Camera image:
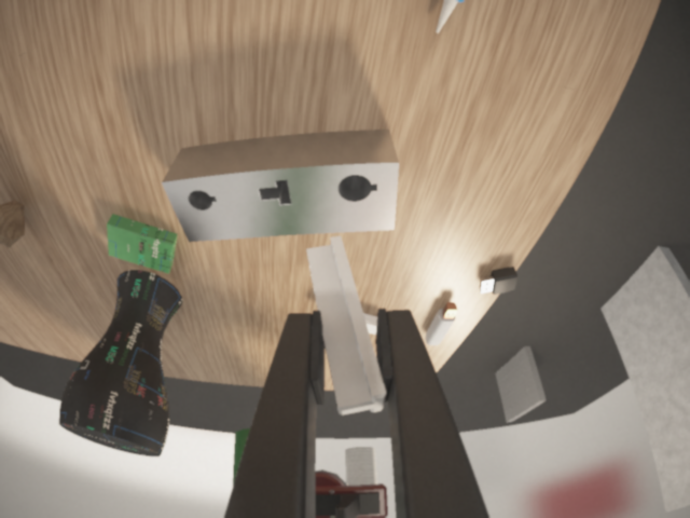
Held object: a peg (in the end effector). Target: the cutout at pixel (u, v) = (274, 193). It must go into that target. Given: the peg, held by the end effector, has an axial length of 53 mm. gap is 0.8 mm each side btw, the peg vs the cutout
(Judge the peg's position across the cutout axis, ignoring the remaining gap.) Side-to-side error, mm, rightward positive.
20.0 mm
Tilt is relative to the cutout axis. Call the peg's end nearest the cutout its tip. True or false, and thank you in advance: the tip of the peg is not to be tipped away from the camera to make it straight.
True
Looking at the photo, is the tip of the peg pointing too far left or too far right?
It's pointing too far left.
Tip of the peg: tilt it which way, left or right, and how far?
9.3° to the right
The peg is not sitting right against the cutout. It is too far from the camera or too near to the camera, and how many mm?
Too near to the camera, by 10.8 mm.
